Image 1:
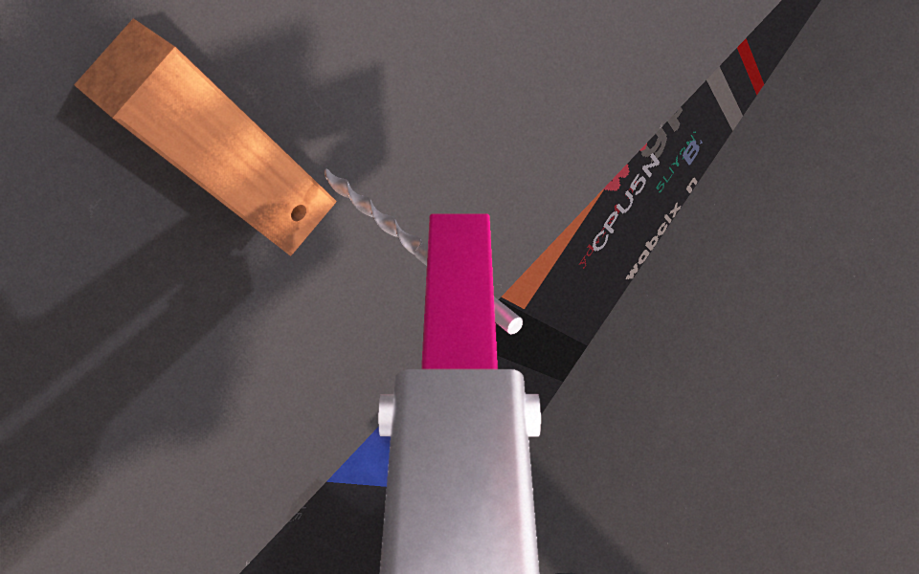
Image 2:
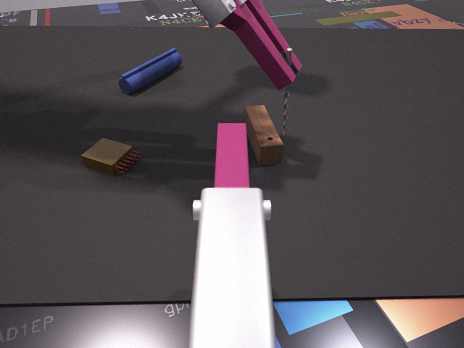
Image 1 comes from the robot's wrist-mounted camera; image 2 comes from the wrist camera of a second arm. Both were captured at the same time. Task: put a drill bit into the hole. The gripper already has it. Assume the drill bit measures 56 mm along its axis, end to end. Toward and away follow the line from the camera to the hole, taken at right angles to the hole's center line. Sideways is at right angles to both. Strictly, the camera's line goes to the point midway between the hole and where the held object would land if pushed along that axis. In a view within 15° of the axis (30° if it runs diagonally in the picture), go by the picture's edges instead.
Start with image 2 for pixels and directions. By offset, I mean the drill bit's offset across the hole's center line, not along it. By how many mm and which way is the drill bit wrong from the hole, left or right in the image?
8.4 mm right

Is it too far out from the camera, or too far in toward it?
Too far out from the camera, 5.1 mm.

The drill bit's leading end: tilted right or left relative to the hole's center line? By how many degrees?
right, 3°

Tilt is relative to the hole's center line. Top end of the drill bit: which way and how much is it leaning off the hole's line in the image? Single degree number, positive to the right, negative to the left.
-3°
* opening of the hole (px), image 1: (298, 213)
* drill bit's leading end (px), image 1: (328, 175)
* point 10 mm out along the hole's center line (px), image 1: (327, 235)
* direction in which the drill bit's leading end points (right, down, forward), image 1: [-0.63, -0.52, 0.58]
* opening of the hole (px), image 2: (270, 138)
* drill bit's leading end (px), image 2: (283, 133)
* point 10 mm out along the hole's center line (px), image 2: (271, 125)
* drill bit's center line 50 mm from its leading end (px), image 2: (288, 60)
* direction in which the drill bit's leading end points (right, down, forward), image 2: [0.03, 0.77, 0.64]
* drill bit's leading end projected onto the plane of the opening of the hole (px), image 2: (283, 135)
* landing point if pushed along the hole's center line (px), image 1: (323, 172)
